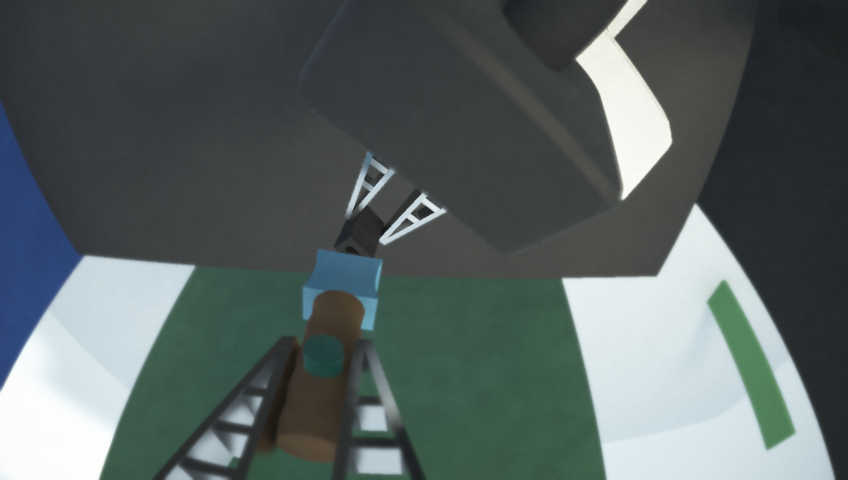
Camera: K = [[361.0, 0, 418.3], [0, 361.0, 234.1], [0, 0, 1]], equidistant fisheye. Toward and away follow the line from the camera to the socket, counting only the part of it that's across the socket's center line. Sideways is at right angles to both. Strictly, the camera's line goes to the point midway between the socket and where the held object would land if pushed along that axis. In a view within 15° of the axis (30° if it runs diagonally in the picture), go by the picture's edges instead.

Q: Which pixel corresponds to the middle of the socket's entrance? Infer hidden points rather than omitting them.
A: (353, 253)
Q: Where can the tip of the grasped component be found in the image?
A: (351, 256)
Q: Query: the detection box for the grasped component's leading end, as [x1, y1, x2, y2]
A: [341, 251, 361, 261]
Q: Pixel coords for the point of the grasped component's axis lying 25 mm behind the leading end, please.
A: (336, 317)
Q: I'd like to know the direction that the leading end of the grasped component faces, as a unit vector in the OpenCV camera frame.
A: [-0.02, -0.51, 0.86]
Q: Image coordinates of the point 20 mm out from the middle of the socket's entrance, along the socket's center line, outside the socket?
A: (337, 293)
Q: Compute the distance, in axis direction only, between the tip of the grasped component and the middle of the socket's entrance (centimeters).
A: 1.91 cm
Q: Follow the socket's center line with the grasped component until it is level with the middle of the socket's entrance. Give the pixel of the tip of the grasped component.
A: (366, 219)
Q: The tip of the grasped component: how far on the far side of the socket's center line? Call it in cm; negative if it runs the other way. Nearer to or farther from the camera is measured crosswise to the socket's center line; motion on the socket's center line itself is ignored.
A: -1.59
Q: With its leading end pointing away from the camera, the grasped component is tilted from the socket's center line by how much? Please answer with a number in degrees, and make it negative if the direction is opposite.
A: +7
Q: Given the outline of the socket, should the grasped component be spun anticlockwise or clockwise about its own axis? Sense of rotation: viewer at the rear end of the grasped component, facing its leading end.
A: clockwise
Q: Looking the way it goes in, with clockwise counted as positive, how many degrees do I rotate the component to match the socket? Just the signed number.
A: +41
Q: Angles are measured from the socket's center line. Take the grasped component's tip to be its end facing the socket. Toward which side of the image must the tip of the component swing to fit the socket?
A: Right
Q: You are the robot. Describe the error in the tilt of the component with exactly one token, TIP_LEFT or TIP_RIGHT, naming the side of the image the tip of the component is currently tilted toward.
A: TIP_LEFT
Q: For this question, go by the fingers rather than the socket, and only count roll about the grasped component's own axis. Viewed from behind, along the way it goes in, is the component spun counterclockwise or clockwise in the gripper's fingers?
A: clockwise
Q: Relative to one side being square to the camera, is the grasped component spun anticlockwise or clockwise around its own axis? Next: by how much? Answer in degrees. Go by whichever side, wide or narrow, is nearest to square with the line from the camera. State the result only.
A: anticlockwise, 6°
